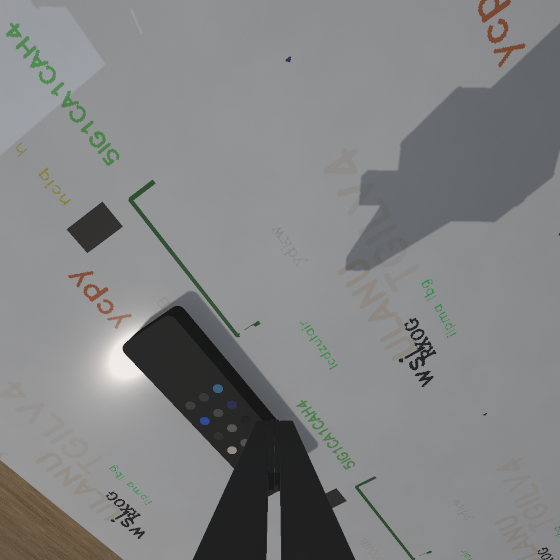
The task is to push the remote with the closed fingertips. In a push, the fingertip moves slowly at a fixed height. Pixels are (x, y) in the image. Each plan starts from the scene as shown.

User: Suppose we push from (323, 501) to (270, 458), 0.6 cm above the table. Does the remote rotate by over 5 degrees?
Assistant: No.

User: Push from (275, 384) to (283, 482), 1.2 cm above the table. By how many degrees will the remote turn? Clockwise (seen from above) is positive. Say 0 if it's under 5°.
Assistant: 16

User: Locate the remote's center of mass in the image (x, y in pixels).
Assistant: (224, 407)

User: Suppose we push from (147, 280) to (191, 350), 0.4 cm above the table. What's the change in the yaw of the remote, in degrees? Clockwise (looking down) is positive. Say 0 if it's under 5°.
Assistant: 0

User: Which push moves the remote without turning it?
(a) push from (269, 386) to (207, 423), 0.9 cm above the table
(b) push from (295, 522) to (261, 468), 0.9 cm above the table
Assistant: (b)

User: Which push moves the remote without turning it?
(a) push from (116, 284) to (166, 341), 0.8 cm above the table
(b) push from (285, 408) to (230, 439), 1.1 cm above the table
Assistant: (a)
